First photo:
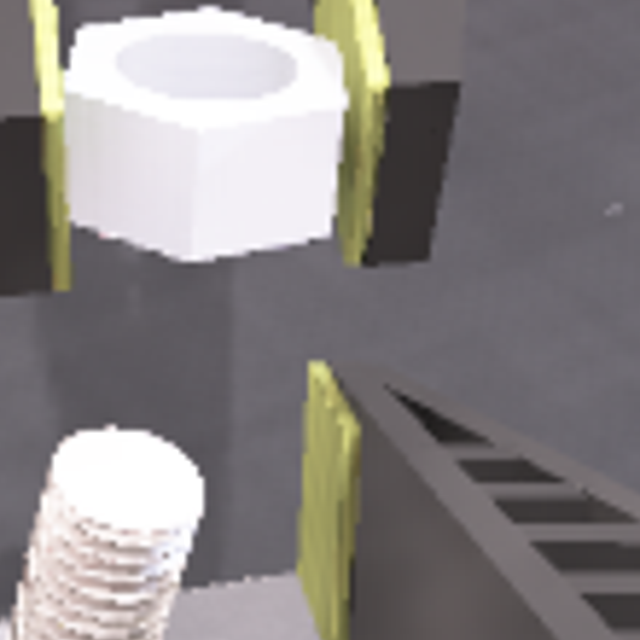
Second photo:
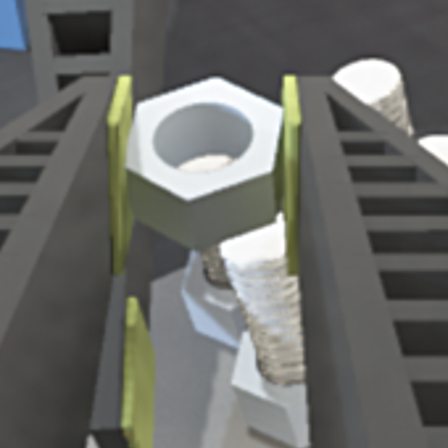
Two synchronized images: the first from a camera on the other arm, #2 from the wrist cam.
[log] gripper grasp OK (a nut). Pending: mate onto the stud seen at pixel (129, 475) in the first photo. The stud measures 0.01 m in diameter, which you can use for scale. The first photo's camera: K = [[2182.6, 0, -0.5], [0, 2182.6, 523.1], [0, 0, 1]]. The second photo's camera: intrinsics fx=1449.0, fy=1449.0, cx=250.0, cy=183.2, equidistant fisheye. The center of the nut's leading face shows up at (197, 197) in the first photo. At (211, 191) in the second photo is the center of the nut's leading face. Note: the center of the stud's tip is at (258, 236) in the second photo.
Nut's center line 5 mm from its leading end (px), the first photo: (203, 120)
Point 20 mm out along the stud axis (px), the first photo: (204, 208)
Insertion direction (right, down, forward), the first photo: [-0.17, 0.74, 0.65]
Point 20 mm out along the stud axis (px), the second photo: (216, 105)
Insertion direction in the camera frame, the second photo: [0.24, 0.76, 0.60]
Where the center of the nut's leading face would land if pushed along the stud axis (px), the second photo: (244, 289)
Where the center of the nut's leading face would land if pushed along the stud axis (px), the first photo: (144, 388)
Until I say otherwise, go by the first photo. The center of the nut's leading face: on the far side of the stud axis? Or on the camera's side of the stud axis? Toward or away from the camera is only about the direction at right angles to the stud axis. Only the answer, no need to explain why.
Far side
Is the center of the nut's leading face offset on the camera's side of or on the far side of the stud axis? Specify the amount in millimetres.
Far side, 9 mm
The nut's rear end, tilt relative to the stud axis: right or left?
Left
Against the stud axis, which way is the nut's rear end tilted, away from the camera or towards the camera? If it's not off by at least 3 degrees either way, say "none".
Away
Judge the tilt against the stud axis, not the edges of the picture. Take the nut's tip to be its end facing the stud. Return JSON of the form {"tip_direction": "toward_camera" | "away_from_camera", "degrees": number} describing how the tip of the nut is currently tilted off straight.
{"tip_direction": "toward_camera", "degrees": 5}
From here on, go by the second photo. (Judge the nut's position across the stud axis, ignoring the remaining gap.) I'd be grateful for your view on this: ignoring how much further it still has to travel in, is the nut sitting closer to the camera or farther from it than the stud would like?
closer
